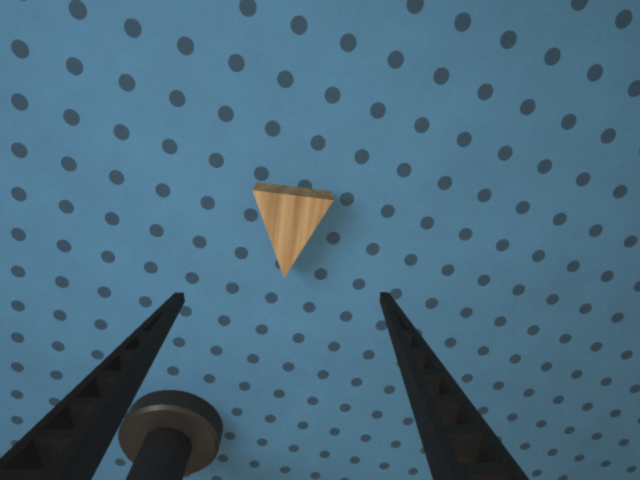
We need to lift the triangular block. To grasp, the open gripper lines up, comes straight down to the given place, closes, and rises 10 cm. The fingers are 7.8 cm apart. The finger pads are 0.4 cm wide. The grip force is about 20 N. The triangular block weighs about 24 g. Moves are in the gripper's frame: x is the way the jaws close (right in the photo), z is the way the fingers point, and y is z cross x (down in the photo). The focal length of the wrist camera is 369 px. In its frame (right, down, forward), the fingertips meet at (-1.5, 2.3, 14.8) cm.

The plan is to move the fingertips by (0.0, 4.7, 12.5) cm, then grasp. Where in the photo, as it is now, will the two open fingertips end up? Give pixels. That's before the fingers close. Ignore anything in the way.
(243, 263) and (345, 264)

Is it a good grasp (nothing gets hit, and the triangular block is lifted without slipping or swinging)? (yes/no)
yes
